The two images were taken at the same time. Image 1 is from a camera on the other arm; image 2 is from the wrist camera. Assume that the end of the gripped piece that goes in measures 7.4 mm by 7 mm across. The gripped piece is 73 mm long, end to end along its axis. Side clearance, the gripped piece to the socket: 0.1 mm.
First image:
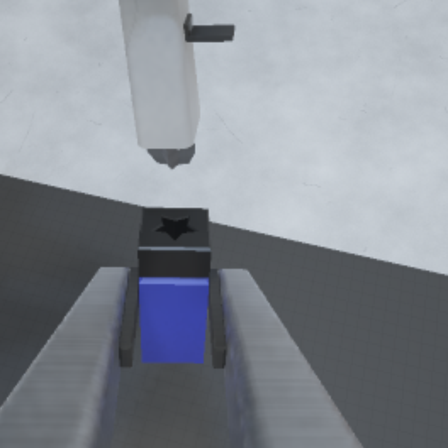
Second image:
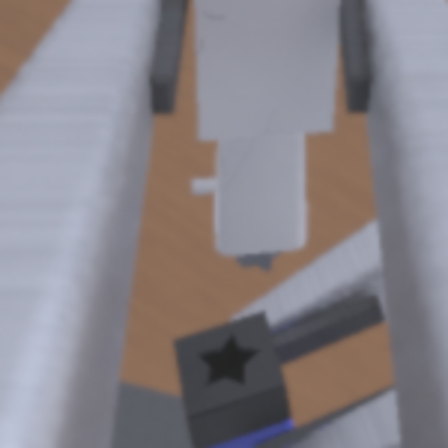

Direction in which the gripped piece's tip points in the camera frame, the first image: [0.07, 0.71, 0.70]
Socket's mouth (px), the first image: (175, 226)
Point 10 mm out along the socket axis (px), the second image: (217, 309)

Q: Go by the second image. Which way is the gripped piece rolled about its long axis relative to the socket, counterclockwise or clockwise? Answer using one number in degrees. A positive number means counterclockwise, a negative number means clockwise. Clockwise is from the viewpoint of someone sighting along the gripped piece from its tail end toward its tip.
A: -9
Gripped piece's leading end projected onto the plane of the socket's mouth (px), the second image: (274, 347)
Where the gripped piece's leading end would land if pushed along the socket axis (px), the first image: (172, 248)

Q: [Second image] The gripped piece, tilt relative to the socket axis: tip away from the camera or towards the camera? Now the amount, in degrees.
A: Away, 6°

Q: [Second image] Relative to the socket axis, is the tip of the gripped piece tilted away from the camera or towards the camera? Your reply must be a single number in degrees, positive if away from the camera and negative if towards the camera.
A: +6
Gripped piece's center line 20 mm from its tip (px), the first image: (158, 30)
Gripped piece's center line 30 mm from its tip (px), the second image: (261, 80)
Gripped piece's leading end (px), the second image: (259, 256)

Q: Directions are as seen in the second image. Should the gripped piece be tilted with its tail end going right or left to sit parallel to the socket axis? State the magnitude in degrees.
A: Left, 7°
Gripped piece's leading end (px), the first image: (174, 160)
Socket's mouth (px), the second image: (227, 360)
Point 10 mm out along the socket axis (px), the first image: (175, 179)

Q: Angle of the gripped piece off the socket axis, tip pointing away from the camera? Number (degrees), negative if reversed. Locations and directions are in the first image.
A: +6

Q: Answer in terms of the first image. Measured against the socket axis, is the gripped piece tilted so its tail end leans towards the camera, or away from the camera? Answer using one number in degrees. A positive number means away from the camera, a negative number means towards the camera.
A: -6
